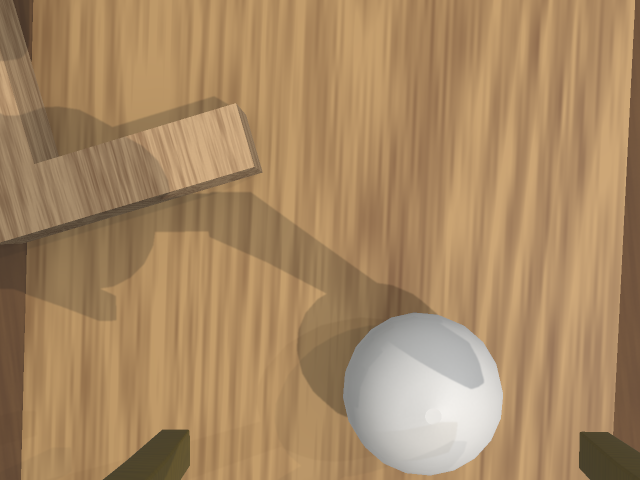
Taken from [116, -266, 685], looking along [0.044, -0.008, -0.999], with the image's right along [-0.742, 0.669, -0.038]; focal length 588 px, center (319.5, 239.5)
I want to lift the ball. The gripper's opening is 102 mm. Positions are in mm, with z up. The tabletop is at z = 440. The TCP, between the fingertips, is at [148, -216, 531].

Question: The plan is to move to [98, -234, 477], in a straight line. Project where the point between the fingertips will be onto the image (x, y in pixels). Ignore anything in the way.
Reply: [441, 259]

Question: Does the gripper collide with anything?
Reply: No.
